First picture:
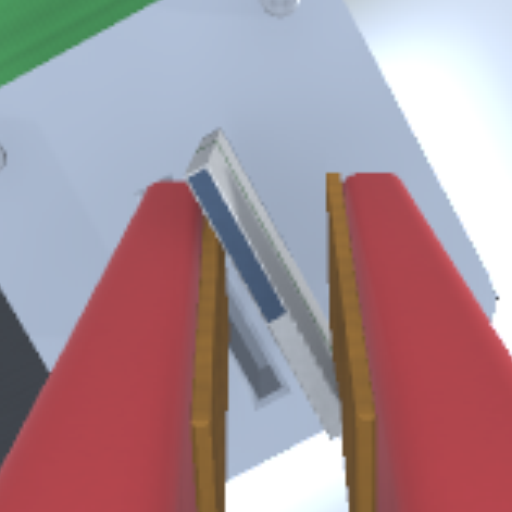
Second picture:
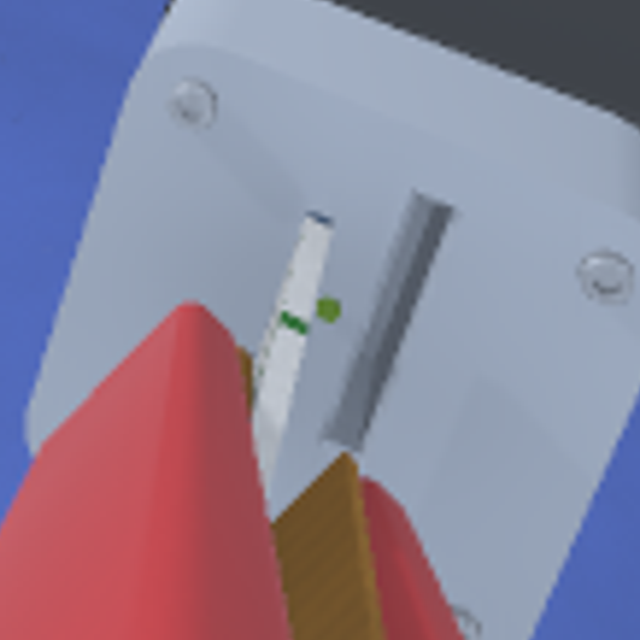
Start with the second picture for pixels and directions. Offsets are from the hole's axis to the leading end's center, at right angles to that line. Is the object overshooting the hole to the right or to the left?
left
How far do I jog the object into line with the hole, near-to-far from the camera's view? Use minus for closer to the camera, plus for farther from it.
-1.9 mm
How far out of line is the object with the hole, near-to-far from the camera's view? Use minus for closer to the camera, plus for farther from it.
+1.9 mm
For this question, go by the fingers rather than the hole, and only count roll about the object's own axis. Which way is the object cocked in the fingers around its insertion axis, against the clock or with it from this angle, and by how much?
Against the clock, 26°
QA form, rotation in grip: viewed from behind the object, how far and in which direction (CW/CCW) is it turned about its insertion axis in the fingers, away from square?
26° CCW
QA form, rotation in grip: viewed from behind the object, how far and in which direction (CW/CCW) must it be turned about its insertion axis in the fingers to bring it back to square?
26° CW
